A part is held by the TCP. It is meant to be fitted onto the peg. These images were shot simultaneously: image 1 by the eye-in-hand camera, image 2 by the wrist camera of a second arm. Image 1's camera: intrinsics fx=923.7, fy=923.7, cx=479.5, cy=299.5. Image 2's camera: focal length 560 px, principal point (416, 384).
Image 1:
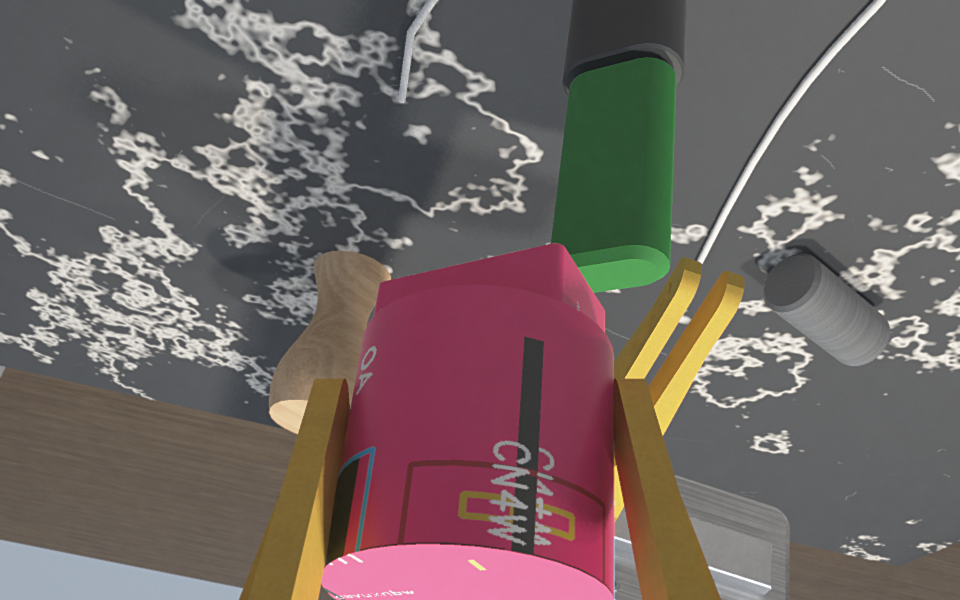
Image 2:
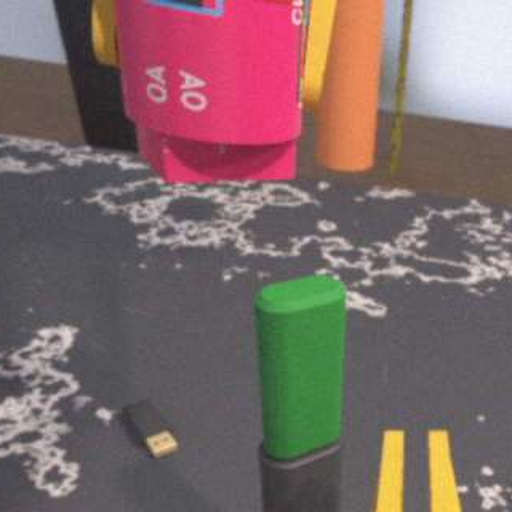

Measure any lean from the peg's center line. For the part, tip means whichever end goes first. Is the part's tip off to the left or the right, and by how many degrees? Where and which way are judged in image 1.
The left, 3°
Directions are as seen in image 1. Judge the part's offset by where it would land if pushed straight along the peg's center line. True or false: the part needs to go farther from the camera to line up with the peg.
True
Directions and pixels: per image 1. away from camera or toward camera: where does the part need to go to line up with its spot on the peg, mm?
away from camera, 20 mm
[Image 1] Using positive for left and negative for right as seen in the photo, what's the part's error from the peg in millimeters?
+18 mm
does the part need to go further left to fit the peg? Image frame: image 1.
no
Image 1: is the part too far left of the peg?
yes
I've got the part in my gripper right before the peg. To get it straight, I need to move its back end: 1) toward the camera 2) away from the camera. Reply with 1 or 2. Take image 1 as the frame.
2
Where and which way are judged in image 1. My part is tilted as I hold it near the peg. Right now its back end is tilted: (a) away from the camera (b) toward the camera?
b
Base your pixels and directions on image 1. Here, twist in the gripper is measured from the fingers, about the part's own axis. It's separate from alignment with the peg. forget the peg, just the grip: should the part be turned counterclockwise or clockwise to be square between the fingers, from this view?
clockwise
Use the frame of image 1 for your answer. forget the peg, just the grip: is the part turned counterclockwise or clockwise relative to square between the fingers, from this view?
counterclockwise
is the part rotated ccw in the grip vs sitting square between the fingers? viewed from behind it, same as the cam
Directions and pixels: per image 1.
yes
